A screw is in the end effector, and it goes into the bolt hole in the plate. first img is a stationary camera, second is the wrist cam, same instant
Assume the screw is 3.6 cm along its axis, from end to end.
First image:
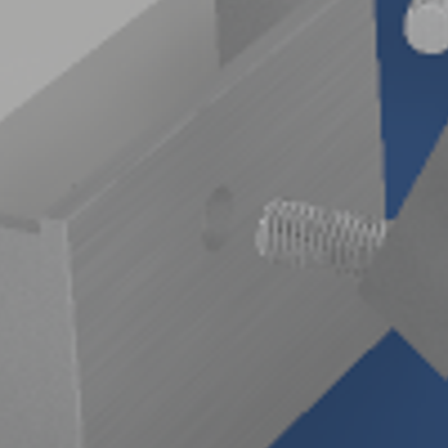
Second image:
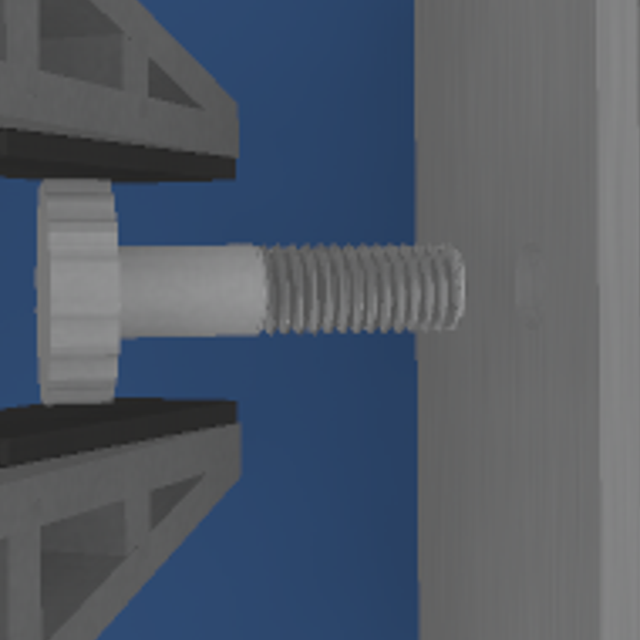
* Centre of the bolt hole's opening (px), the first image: [217, 219]
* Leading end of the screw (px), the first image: [271, 229]
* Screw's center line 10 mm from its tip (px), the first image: [343, 243]
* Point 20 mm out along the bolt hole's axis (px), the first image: [362, 247]
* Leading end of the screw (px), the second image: [452, 287]
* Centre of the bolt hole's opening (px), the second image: [530, 286]
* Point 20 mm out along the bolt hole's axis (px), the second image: [316, 289]
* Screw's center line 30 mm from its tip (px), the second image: [112, 291]
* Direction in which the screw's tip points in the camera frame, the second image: [0.95, -0.01, 0.31]
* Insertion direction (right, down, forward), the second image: [0.95, 0.00, 0.31]
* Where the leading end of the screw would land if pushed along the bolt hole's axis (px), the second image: [530, 286]
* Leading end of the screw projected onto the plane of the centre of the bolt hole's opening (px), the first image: [217, 219]

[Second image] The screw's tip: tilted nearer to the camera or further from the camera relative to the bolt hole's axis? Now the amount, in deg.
0°

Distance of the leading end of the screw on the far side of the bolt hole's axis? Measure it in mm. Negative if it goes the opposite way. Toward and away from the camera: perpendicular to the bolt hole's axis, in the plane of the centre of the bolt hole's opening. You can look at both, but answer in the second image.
0.0
